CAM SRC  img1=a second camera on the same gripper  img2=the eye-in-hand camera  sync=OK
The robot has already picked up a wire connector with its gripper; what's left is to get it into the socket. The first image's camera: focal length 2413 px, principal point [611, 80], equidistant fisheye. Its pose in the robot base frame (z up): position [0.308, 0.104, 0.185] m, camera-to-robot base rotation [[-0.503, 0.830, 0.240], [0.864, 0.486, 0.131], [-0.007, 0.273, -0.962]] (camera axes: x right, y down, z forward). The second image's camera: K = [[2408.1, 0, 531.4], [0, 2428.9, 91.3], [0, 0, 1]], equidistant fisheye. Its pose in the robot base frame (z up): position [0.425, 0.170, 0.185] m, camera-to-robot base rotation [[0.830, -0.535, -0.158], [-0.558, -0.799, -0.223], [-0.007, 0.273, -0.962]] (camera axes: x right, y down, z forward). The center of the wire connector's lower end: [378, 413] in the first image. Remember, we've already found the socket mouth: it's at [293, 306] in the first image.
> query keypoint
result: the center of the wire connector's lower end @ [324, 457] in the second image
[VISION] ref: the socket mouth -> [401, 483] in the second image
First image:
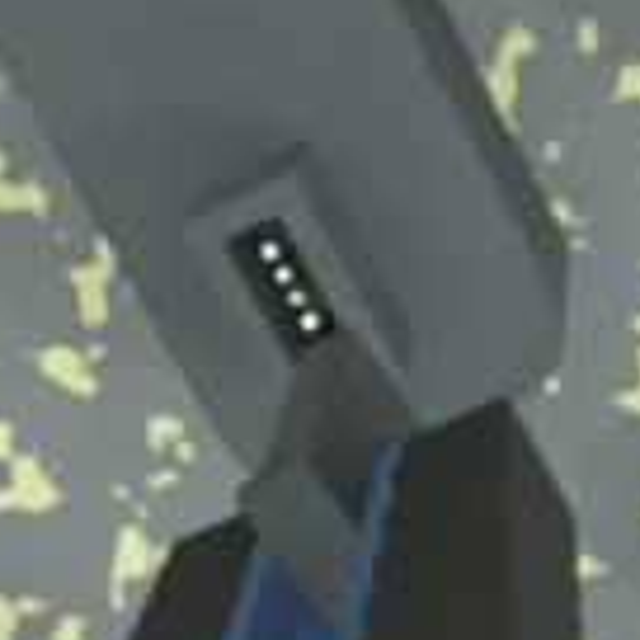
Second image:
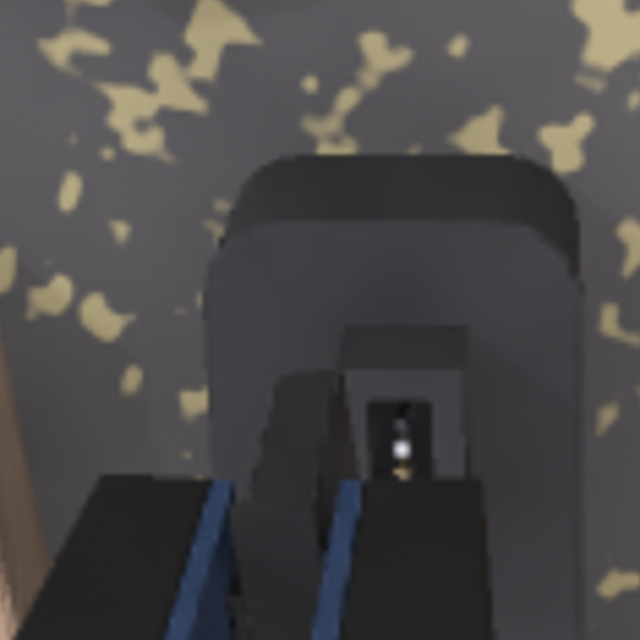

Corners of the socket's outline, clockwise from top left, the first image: [220, 240], [278, 213], [366, 370], [308, 396]
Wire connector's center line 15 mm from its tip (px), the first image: [354, 510]
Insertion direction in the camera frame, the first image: [0.01, -0.27, 0.96]
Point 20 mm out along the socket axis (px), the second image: [384, 612]
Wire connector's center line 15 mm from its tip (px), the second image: [303, 557]
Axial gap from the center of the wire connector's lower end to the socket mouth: 10 mm
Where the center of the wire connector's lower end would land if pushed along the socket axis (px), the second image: [336, 400]
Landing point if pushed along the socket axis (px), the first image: [391, 357]
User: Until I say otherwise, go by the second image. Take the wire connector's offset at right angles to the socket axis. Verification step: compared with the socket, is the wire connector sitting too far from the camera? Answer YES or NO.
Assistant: NO
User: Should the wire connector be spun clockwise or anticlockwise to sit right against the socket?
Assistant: clockwise
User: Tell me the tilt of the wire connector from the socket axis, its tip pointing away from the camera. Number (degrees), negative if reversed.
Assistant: 0
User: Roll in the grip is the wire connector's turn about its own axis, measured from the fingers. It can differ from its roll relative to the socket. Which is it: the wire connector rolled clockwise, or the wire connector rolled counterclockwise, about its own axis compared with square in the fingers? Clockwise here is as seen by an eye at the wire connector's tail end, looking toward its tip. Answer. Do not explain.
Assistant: Counterclockwise
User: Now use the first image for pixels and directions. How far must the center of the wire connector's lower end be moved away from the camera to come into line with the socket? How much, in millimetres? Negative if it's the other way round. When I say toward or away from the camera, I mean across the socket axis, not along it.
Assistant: -2
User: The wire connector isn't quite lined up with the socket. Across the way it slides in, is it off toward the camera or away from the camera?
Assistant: away
